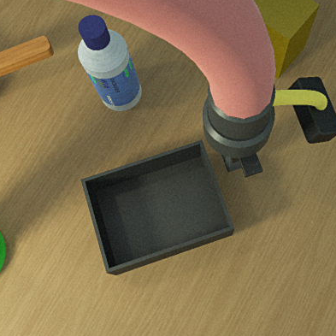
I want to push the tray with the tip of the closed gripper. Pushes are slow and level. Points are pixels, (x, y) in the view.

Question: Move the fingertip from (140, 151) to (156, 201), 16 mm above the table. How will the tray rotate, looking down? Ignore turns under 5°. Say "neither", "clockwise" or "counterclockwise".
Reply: neither
